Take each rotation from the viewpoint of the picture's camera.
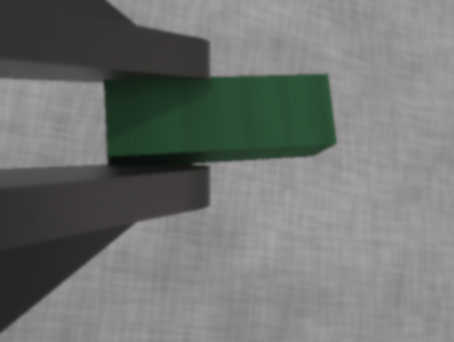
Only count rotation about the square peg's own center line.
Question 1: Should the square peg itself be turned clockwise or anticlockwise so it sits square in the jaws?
Clockwise
